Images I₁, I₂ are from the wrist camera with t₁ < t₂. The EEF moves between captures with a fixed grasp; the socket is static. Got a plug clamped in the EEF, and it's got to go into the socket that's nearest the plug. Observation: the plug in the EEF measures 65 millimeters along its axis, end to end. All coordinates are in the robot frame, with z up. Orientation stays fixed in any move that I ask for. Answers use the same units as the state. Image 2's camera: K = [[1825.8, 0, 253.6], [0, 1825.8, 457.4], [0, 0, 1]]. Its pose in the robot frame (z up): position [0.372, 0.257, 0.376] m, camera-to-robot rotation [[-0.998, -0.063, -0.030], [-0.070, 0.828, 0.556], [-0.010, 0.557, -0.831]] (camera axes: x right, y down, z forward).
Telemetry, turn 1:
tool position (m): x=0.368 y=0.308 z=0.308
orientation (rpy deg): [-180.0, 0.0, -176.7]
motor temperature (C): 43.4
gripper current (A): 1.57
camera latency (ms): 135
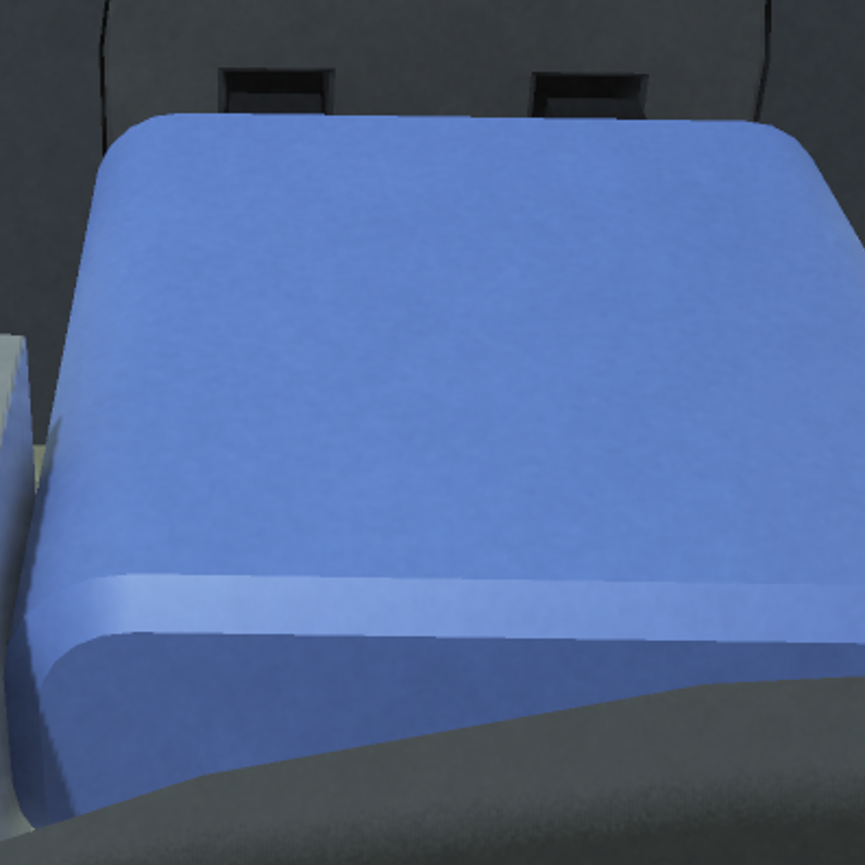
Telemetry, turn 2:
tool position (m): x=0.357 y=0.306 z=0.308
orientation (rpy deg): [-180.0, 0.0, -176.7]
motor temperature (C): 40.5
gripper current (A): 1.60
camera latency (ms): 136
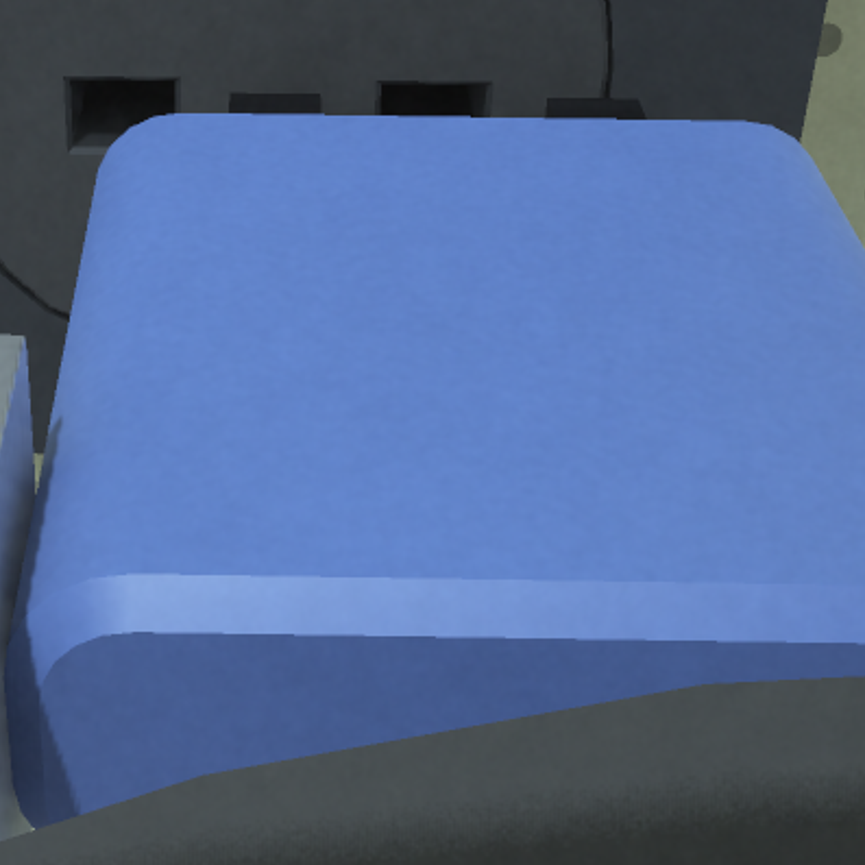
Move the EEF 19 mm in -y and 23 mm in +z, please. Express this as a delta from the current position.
x=0.000 y=-0.019 z=0.023
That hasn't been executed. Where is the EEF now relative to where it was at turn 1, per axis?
x=-0.011 y=-0.002 z=0.000
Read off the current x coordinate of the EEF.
0.357 m
